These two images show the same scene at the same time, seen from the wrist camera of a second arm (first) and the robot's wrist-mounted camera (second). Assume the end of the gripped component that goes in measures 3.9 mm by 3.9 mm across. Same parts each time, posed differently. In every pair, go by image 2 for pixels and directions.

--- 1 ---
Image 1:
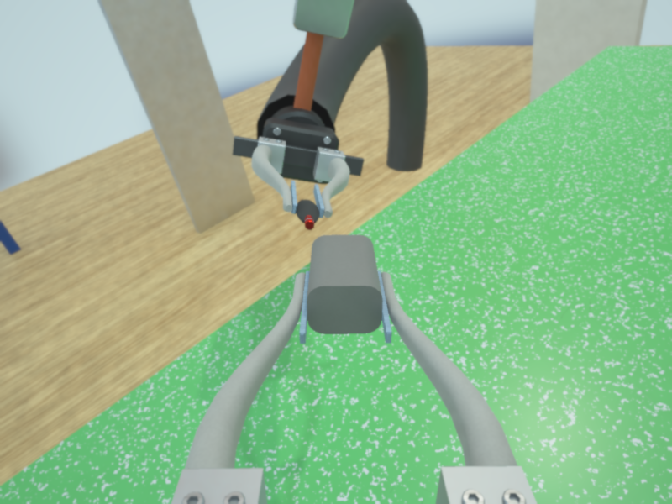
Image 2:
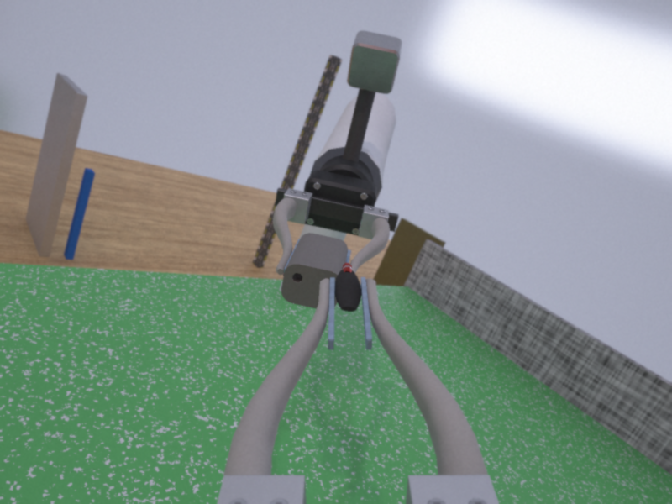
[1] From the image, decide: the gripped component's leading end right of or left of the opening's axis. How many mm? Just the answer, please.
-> 20 mm right
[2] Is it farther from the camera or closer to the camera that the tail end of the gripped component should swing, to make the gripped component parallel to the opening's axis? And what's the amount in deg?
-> 3° closer
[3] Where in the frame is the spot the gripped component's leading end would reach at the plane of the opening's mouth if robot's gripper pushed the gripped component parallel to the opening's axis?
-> [347, 266]

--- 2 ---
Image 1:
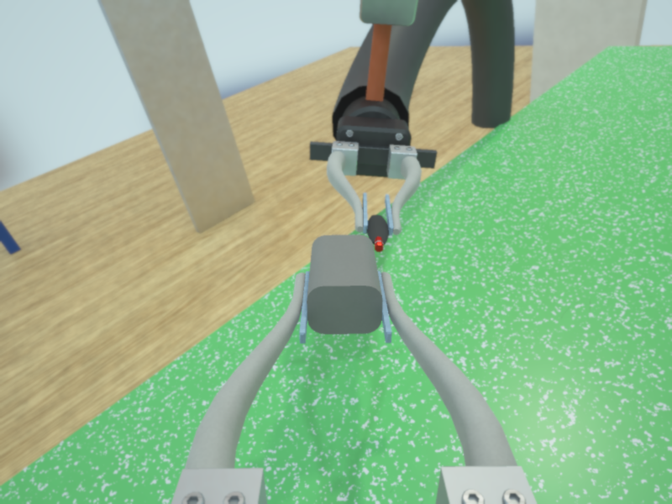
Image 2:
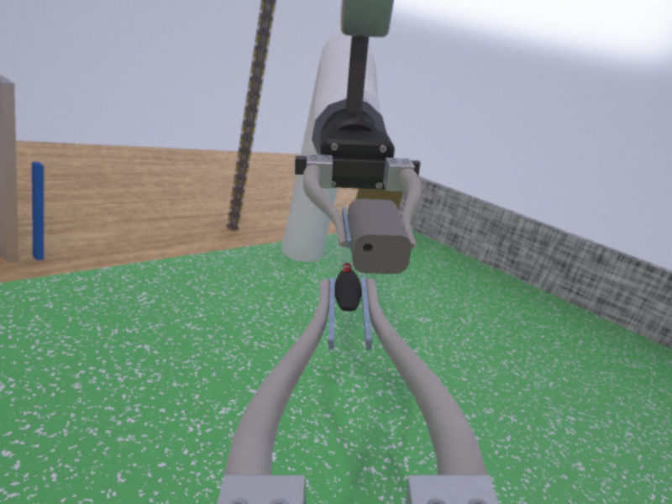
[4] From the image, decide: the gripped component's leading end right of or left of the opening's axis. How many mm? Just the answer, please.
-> 11 mm left
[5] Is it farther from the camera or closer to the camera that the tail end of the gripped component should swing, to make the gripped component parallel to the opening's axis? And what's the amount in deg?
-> 3° farther
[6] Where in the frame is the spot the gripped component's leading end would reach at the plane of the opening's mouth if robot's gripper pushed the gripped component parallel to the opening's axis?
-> [345, 255]

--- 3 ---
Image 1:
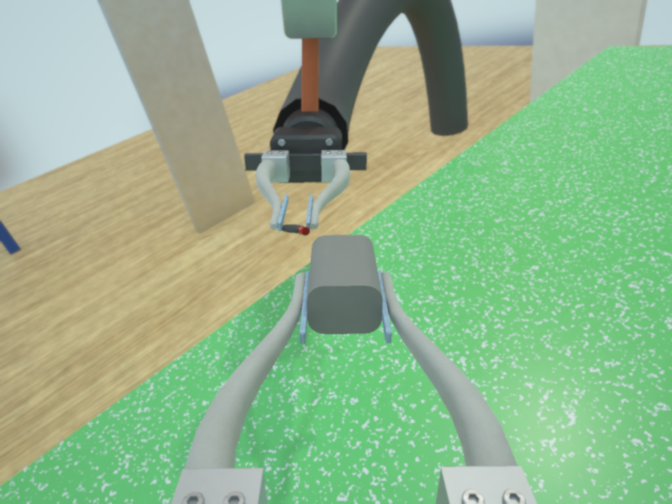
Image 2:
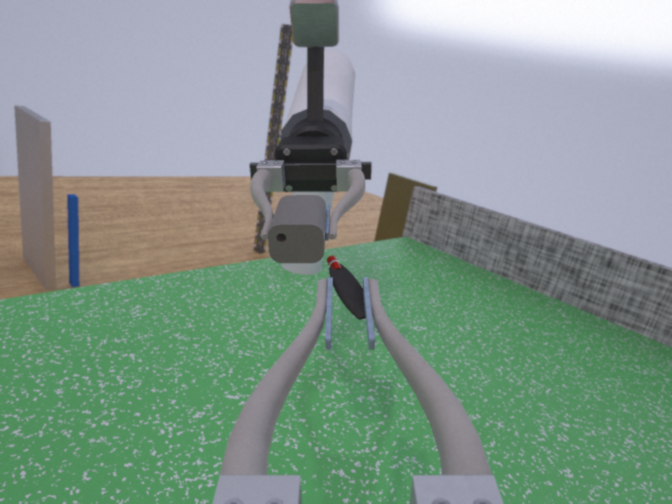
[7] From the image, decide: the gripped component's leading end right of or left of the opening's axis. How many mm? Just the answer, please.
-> 23 mm right
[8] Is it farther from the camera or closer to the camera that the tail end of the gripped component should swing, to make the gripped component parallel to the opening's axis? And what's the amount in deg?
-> 15° closer
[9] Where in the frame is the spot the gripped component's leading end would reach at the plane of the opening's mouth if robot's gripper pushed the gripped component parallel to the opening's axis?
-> [331, 239]
